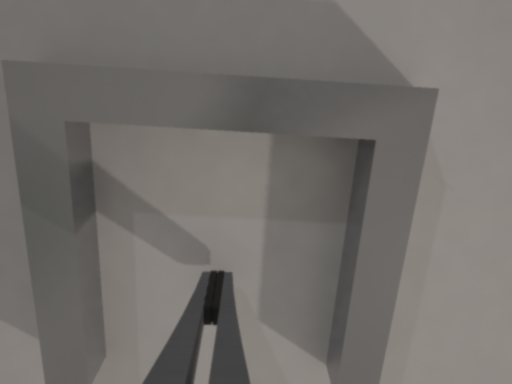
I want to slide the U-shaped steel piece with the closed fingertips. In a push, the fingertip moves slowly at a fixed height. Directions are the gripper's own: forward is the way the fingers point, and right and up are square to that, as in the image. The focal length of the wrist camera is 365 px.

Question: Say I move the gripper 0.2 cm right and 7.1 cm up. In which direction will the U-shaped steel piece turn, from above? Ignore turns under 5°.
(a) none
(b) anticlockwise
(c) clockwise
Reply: a
